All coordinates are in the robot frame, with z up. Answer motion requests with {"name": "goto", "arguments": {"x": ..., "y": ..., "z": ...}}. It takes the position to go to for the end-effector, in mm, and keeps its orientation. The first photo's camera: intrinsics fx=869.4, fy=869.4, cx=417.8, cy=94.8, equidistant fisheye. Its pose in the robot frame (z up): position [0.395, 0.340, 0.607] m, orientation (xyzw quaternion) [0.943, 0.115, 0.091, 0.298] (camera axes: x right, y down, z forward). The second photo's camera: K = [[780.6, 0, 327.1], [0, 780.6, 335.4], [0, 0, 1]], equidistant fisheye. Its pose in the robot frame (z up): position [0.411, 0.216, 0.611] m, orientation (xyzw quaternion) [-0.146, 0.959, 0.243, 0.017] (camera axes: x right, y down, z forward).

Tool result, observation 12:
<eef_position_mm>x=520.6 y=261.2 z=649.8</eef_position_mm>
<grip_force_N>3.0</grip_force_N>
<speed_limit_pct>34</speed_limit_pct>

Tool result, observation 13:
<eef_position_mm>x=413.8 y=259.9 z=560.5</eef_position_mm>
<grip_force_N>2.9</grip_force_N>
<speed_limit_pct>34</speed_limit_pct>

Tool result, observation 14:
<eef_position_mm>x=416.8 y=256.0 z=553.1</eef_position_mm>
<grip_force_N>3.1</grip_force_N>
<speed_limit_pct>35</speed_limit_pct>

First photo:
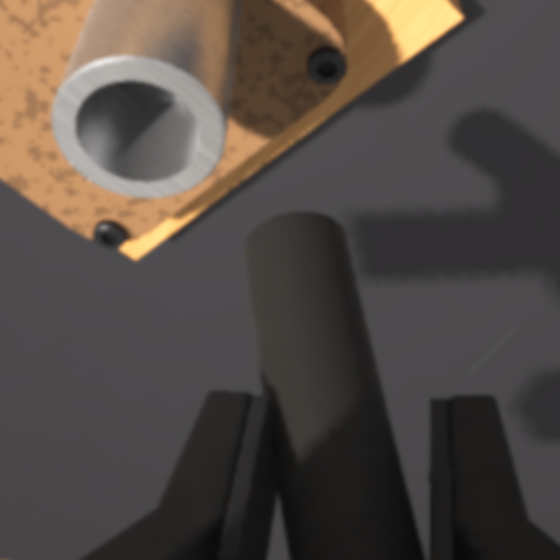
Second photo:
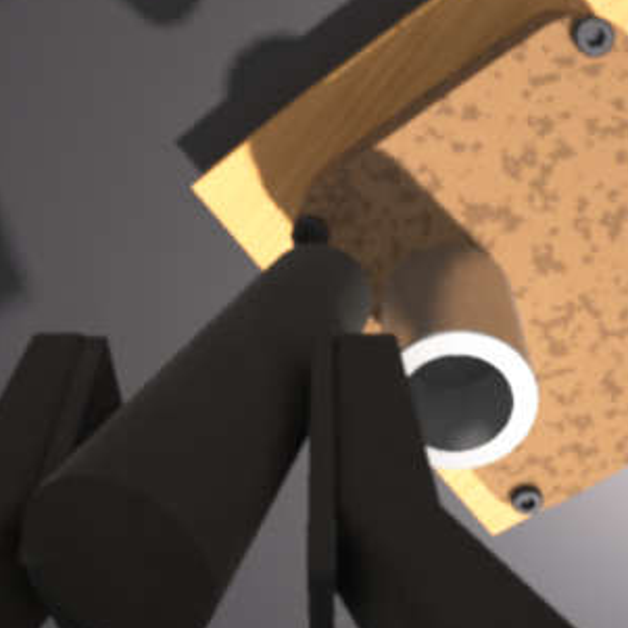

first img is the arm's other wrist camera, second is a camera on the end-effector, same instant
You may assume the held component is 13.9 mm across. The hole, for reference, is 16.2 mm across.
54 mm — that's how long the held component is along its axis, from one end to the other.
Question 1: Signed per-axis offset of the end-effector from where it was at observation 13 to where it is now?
x=3.0 y=-3.9 z=-7.4

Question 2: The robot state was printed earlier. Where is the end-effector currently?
x=416.8 y=256.0 z=553.1

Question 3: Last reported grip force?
3.1 N

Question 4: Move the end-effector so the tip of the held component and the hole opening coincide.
{"name": "goto", "arguments": {"x": 394.2, "y": 267.4, "z": 548.8}}
